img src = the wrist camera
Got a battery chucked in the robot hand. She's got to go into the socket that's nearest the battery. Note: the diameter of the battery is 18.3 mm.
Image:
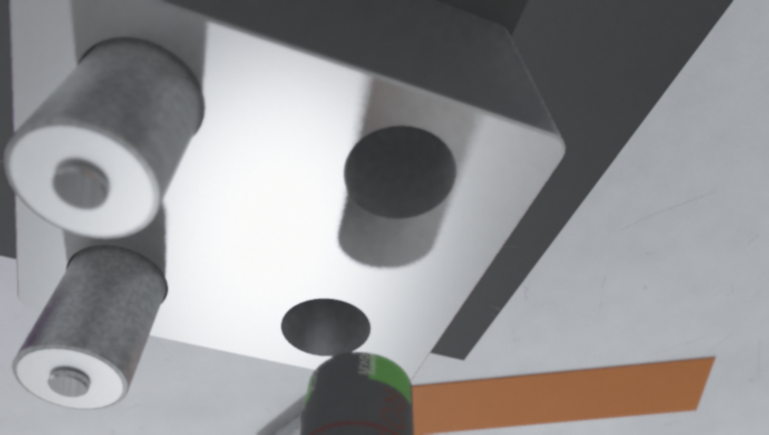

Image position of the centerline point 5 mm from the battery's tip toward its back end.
(358, 411)
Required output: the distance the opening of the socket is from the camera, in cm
12.5 cm
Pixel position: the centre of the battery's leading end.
(360, 389)
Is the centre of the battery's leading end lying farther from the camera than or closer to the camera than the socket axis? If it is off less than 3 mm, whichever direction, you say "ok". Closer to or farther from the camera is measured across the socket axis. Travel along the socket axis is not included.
Closer
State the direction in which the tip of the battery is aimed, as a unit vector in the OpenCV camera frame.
[0.02, -0.48, 0.88]
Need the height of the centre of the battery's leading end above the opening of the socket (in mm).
20.4 mm
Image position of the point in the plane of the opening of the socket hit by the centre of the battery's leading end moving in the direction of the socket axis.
(361, 301)
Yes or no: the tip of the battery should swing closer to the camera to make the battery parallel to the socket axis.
Yes
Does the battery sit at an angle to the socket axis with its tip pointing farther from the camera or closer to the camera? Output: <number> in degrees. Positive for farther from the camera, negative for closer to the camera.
9
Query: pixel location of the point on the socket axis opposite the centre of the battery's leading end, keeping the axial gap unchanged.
(319, 415)
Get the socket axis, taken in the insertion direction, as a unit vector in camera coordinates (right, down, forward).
[-0.01, -0.62, 0.78]
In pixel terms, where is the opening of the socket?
(325, 328)
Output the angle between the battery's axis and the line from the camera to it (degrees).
47°
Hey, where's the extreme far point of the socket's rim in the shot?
(325, 356)
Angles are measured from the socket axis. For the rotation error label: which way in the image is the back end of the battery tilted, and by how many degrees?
Left, 2°
